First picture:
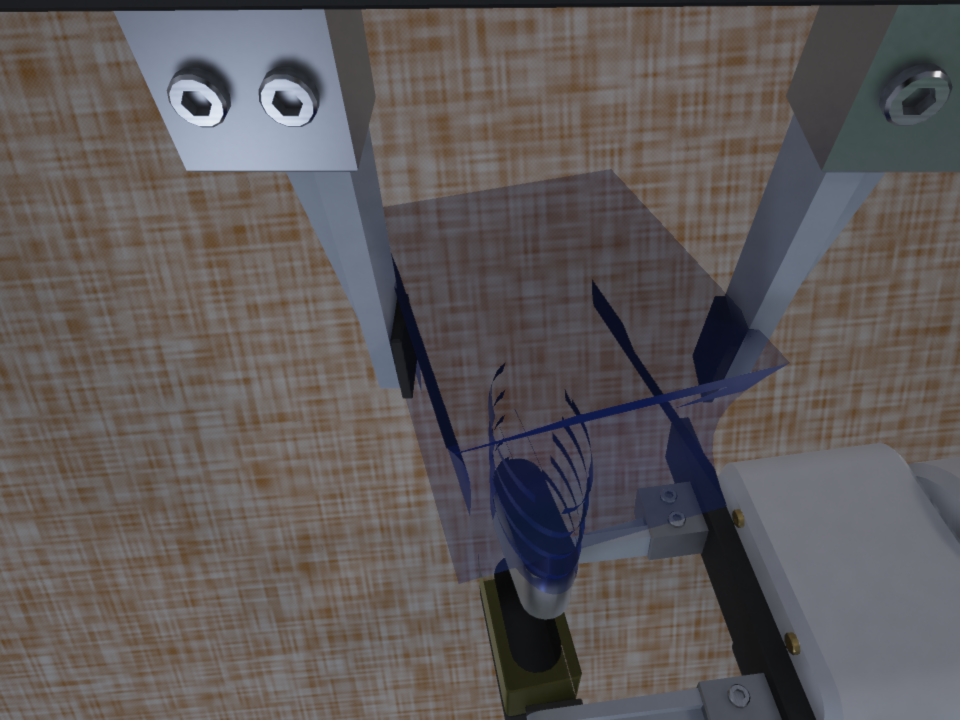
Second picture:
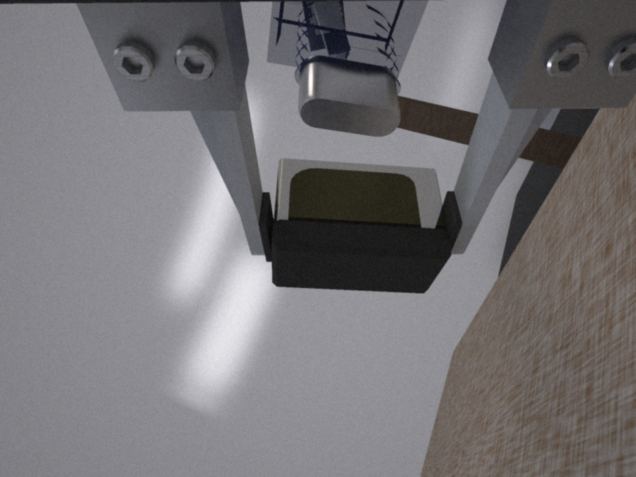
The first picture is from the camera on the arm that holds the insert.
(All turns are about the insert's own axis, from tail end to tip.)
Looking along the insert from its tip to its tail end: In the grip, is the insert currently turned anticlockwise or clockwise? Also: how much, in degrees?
Clockwise, 18.6°

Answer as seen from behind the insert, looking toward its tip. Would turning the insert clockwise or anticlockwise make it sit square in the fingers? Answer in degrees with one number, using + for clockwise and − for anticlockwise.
18.6

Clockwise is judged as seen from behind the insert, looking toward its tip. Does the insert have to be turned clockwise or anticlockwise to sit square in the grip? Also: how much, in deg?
Clockwise, 18.6°

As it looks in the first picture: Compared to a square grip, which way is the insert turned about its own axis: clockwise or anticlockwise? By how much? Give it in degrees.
Anticlockwise, 18.6°
